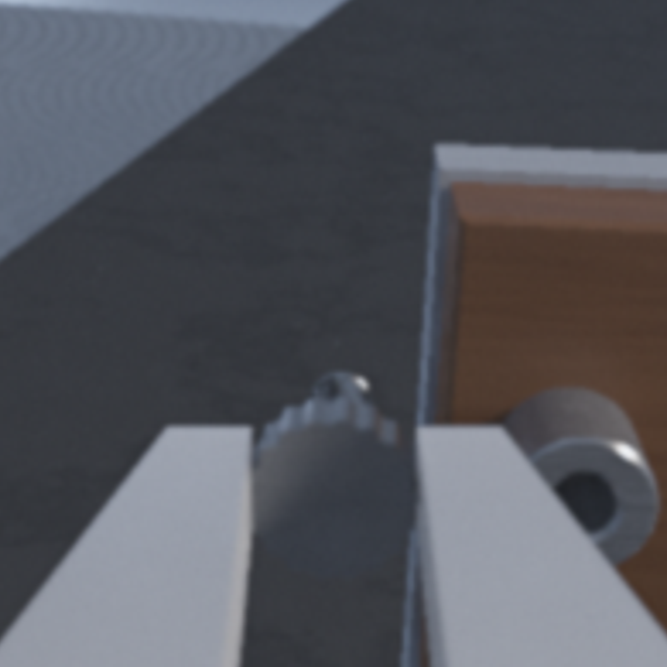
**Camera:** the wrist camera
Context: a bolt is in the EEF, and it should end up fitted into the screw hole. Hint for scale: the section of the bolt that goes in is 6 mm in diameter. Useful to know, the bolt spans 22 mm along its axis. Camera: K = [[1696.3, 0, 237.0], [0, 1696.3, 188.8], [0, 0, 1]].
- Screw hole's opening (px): (582, 507)
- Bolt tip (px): (340, 400)
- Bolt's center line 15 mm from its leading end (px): (335, 464)
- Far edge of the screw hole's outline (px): (587, 539)
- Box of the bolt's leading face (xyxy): [310, 372, 370, 428]
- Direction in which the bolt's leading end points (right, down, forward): [0.09, -0.25, 0.97]
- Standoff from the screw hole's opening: 10.4 mm
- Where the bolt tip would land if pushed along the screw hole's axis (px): (339, 359)
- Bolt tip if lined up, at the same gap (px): (598, 557)
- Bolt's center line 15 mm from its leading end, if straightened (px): (341, 470)

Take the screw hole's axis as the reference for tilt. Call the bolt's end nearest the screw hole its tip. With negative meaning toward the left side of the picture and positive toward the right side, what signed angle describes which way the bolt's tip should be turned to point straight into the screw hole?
-2°

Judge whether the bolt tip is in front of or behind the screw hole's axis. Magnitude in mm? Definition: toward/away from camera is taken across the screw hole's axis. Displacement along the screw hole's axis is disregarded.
20.5 mm in front

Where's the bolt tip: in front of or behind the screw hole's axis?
In front

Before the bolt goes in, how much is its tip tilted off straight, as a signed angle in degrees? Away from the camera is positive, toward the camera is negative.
+2°

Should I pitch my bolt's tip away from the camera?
No.
